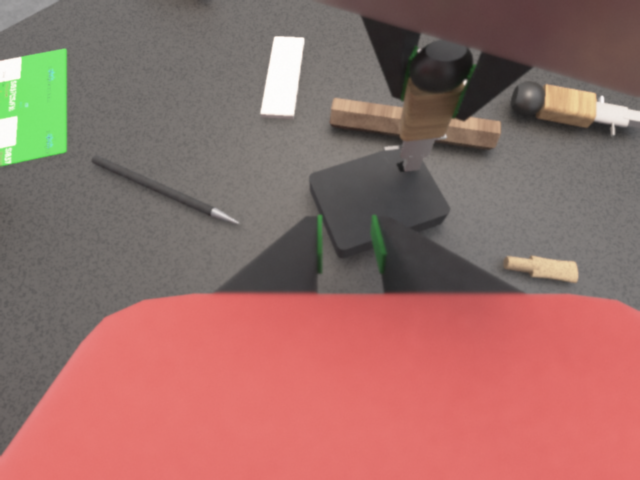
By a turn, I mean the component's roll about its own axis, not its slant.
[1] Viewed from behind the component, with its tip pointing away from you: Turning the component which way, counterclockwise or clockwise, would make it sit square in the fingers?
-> Clockwise
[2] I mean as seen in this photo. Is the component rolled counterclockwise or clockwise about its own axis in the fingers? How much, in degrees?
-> 31 degrees counterclockwise
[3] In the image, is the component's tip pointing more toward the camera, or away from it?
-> Away
